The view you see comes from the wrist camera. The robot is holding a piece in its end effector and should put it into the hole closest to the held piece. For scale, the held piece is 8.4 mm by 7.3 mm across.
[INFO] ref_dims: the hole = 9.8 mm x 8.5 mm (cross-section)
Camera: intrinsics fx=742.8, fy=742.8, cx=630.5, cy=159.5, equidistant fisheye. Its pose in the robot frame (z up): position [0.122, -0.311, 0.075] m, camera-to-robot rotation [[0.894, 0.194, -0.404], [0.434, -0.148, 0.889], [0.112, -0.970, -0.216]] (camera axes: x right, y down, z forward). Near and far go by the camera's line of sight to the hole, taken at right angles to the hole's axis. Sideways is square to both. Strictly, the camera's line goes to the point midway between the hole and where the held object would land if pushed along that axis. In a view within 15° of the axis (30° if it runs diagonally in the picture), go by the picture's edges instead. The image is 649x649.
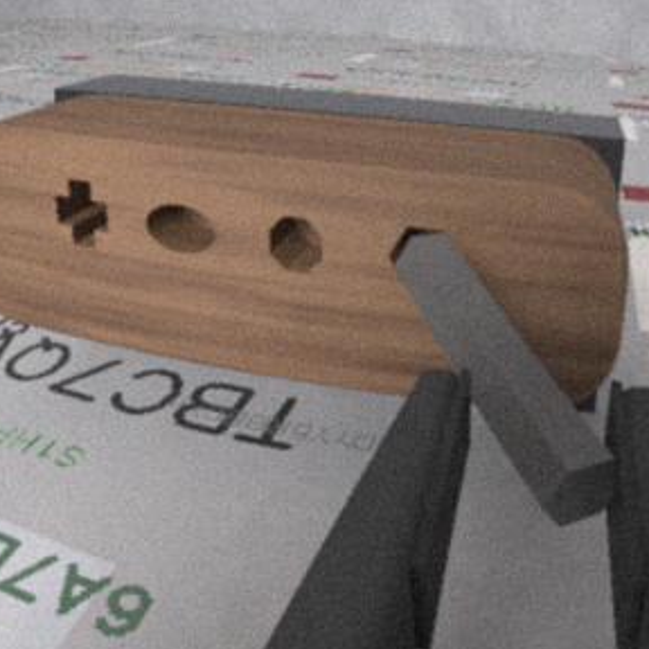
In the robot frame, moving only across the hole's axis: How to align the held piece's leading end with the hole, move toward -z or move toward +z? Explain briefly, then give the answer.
Move to the right ≈ -0.3 mm, along [0.79, 0.46, -0.41]
Move away from the viewer ≈ 1.8 mm, along [-0.36, -0.21, -0.91]
z: -0.3 × -0.41 + 1.8 × -0.91 = -1.5 mm
So: -z
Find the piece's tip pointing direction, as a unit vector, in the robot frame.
[-0.86, 0.49, 0.17]
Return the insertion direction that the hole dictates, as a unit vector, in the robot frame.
[-0.50, 0.87, 0.00]
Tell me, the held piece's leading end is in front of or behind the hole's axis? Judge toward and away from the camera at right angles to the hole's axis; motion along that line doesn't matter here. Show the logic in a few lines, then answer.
Tip at [427, 261], hole at [425, 260]
Gap along the axis ≈ 4.2 mm
Pushed straight in, it lands at [433, 249]
Its miss has a component of 13.2 px toward the viewer
Scale that way ≈ 7.27 px/mm
Offset = 13.2 / 7.27 = 1.8 mm
So: in front
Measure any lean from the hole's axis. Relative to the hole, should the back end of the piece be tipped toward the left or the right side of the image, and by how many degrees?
Toward the left side, 32 degrees
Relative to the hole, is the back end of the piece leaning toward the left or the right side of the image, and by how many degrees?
Toward the right side, 32 degrees
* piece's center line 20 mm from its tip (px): [493, 363]
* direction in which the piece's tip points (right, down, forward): [-0.53, -0.41, 0.74]
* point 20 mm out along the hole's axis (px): [388, 329]
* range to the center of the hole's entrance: 9.5 cm
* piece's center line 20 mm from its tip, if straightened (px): [389, 335]
